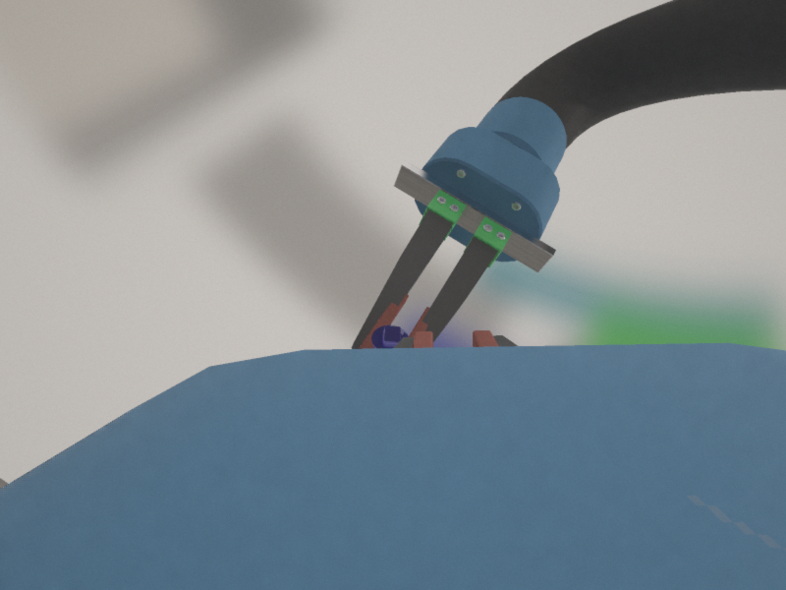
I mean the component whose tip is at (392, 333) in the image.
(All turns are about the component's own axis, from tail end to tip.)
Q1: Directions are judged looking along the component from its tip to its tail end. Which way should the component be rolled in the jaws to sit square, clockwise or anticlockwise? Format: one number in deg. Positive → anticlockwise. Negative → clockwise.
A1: -28
